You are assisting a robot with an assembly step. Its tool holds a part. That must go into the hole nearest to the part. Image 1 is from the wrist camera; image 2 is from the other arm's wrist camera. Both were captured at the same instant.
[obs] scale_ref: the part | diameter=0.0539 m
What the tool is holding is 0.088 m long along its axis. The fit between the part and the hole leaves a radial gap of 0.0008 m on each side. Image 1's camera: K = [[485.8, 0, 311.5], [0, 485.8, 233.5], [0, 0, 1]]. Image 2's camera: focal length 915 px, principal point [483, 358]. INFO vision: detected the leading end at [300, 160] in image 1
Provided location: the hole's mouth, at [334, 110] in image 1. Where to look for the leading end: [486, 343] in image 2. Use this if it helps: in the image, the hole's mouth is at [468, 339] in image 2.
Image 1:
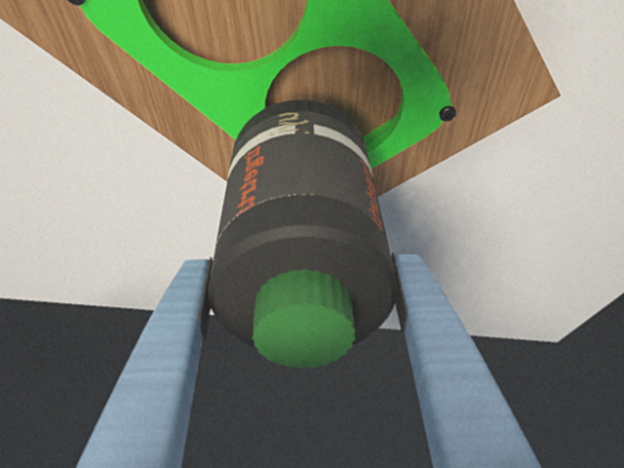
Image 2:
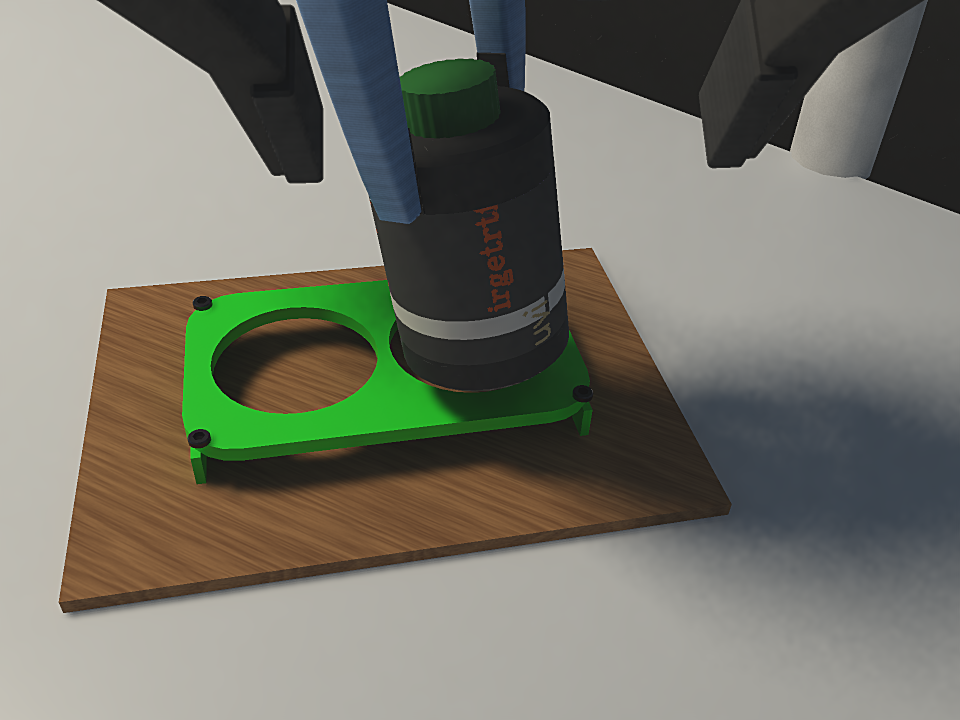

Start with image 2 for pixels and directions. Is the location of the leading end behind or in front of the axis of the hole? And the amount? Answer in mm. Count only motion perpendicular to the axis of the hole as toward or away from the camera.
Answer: in front, 19 mm
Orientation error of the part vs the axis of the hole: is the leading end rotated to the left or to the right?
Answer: right
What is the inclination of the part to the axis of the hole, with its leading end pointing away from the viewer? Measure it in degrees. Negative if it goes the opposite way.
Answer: -4
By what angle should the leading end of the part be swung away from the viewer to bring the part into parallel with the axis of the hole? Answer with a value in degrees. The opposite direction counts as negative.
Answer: 4
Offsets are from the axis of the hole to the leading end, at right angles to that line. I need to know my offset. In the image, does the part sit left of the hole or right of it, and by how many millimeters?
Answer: Right of it, 6 mm
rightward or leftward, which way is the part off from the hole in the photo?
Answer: rightward
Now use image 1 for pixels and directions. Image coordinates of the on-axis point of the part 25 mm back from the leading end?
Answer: [300, 197]
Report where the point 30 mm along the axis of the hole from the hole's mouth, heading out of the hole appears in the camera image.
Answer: [340, 161]
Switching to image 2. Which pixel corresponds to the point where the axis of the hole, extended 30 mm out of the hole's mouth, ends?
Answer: [471, 268]
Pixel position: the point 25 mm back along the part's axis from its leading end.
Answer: [476, 277]
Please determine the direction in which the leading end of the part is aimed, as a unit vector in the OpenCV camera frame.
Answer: [0.13, 0.80, 0.58]
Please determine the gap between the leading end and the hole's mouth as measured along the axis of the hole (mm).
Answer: 14 mm
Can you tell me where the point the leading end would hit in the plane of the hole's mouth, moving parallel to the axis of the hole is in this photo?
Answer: [484, 375]
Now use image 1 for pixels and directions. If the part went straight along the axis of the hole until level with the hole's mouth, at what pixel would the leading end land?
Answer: [299, 138]
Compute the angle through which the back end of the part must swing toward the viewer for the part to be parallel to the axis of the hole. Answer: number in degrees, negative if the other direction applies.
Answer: -11
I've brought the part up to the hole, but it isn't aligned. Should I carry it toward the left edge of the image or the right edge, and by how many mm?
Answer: The right edge, 15 mm
